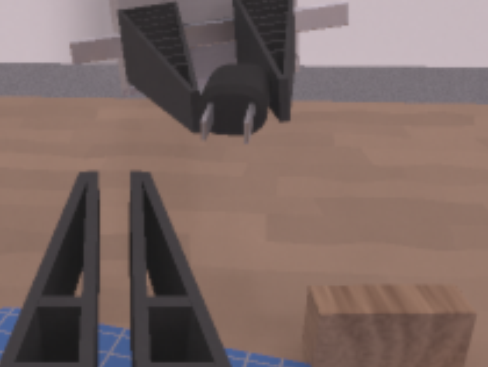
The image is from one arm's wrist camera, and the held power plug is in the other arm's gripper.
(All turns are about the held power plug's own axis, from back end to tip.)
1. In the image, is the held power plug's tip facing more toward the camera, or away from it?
toward
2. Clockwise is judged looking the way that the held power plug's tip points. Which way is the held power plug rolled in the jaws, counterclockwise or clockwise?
counterclockwise
